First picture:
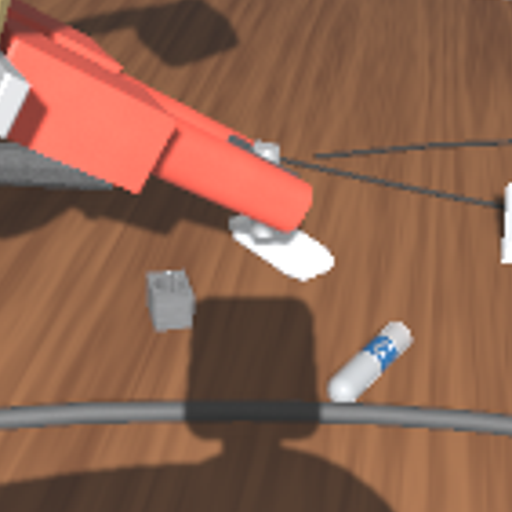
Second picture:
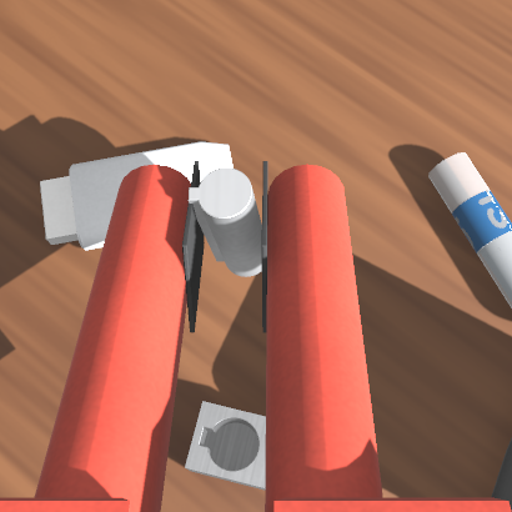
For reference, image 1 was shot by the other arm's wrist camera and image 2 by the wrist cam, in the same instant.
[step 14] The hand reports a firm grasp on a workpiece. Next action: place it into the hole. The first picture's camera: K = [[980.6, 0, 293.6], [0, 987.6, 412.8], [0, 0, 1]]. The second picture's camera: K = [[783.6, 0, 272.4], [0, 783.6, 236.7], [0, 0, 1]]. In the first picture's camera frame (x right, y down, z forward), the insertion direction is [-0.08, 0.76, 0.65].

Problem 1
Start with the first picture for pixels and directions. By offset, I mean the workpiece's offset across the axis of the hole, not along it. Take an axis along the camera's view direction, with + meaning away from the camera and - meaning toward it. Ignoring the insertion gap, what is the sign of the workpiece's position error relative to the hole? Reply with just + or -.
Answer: +
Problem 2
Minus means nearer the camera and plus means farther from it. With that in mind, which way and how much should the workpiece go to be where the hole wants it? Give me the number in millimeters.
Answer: -13 mm
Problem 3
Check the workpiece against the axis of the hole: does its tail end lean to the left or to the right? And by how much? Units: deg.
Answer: left, 1°
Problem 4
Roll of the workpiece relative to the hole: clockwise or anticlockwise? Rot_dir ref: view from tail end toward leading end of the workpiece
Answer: anticlockwise
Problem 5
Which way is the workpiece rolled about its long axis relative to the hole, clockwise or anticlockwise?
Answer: anticlockwise
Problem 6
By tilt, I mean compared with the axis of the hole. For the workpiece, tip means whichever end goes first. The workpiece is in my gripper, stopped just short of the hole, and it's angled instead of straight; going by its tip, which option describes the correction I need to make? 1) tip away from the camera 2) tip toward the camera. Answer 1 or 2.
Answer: 1
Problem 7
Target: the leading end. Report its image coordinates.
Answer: (263, 232)
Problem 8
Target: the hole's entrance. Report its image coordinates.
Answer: (169, 283)
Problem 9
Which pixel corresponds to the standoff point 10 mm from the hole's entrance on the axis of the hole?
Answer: (169, 257)
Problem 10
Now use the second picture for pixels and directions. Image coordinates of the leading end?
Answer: (246, 255)
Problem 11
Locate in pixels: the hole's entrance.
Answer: (233, 443)
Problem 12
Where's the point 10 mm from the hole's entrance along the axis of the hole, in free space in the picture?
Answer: (230, 438)
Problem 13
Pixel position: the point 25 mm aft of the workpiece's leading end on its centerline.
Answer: (228, 203)
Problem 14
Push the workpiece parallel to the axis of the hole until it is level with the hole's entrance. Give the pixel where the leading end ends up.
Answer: (248, 276)
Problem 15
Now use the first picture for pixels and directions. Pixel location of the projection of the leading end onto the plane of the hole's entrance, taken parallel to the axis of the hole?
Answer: (261, 266)
